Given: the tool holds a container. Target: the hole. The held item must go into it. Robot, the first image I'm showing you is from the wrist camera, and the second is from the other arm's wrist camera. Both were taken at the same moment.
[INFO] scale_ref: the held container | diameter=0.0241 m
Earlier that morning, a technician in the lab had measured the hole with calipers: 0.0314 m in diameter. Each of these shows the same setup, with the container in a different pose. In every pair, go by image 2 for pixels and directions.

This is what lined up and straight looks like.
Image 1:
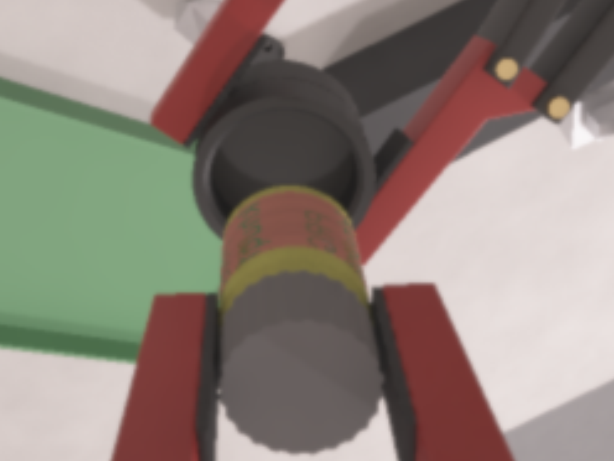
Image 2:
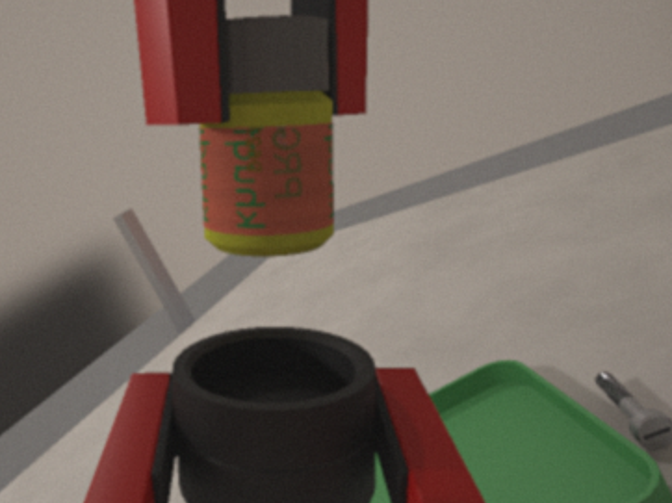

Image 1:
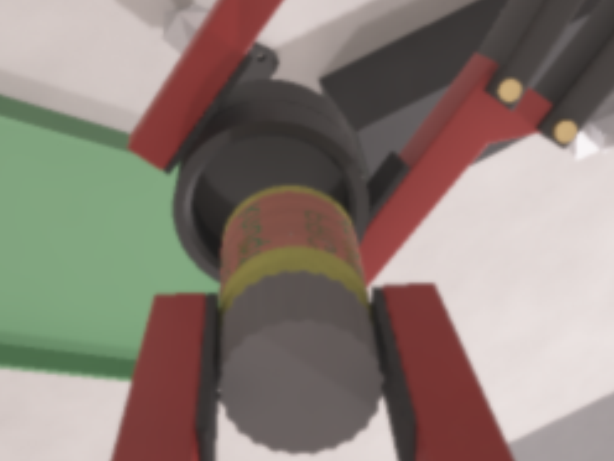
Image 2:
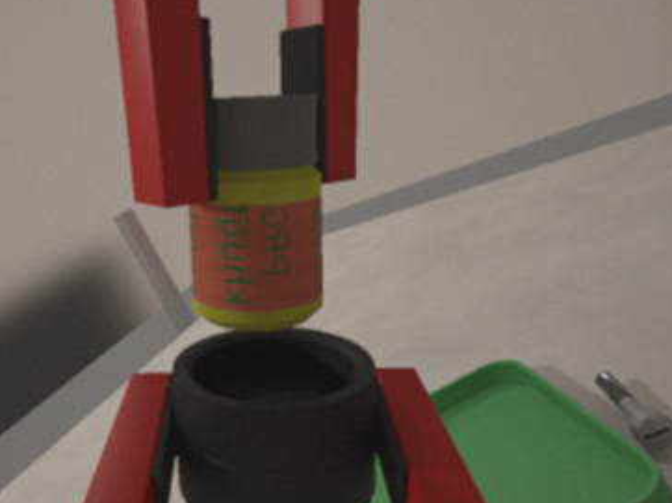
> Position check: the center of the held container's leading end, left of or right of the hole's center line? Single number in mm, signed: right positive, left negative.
-2

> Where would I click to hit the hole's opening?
[272, 361]

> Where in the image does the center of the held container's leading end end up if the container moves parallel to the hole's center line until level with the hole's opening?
[260, 366]

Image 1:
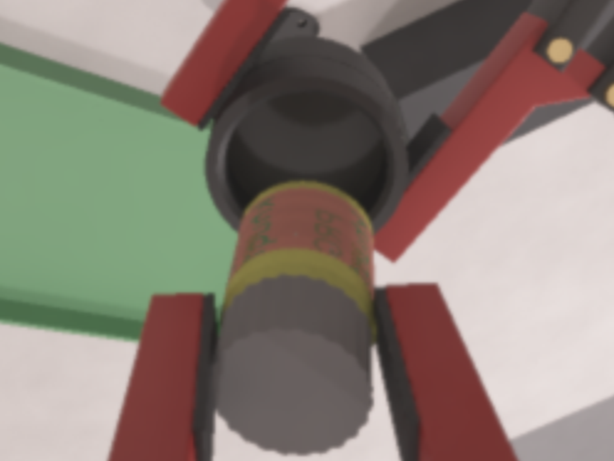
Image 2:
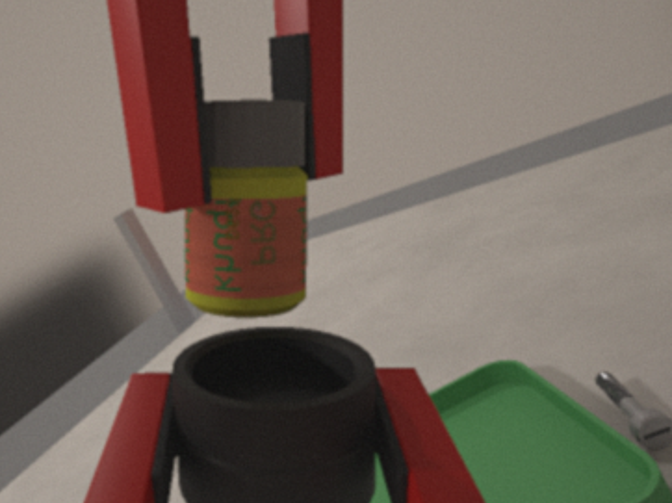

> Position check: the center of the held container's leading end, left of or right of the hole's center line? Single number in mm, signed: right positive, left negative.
-5

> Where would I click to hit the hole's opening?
[272, 361]

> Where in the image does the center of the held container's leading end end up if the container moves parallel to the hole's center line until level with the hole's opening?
[247, 349]

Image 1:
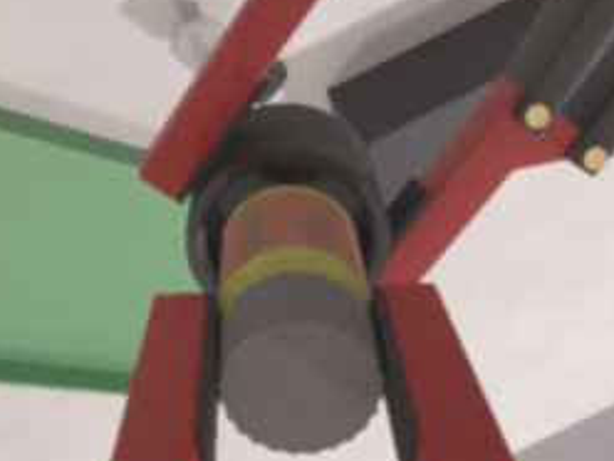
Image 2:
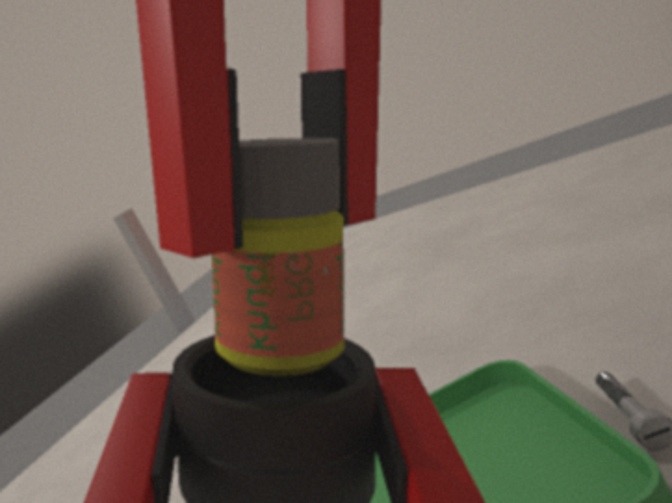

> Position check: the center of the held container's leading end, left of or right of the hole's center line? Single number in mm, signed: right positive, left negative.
1

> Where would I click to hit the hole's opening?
[272, 361]

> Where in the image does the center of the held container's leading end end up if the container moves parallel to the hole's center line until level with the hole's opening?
[280, 365]
